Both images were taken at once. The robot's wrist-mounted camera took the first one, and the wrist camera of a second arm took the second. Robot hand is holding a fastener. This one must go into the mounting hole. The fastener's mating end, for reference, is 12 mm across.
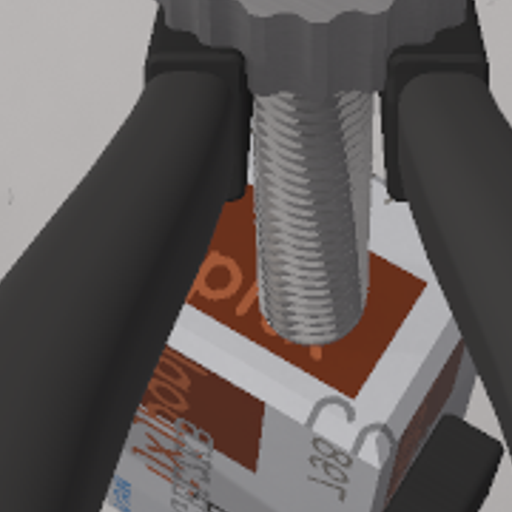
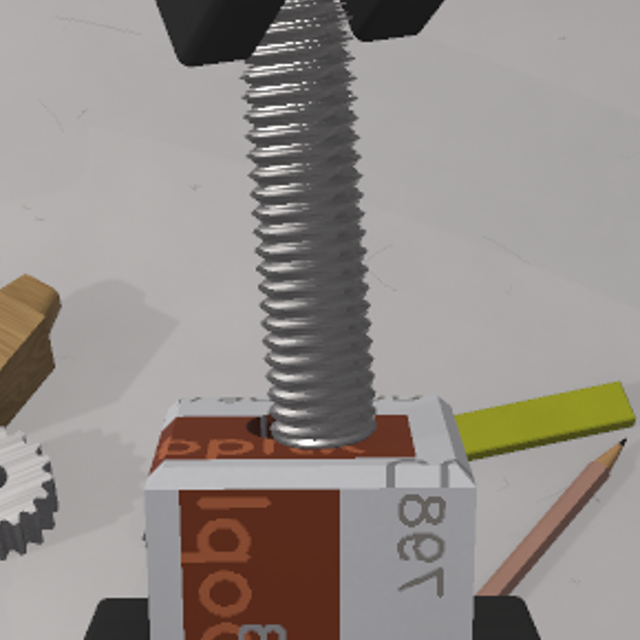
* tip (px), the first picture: (312, 299)
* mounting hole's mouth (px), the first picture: (313, 257)
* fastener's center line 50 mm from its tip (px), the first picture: (312, 28)
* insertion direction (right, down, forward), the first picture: [-0.07, 0.65, 0.76]
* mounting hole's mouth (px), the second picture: (300, 425)
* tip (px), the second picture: (324, 433)
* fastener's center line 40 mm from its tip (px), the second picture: (296, 57)
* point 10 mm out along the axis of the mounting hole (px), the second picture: (299, 338)
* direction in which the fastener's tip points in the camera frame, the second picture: [0.08, 0.93, 0.36]
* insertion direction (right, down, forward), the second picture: [0.02, 0.94, 0.33]
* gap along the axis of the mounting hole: 0.6 mm
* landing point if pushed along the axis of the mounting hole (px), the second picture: (324, 437)
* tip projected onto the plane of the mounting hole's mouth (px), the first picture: (312, 302)

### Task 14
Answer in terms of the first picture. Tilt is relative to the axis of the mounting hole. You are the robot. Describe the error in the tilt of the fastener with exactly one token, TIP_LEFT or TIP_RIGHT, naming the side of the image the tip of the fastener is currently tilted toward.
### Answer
TIP_RIGHT

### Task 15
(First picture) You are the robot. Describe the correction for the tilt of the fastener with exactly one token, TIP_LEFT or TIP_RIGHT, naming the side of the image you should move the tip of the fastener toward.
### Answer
TIP_LEFT

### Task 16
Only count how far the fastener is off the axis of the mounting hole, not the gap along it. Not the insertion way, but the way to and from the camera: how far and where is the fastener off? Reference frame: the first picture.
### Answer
5.6 mm too close to the camera

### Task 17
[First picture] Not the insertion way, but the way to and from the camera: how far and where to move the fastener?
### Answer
5.6 mm farther from the camera

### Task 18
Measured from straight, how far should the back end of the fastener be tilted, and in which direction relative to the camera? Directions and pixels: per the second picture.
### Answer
2.0°, away from the camera

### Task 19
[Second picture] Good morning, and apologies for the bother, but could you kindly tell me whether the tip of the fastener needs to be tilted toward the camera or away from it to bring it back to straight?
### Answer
Toward
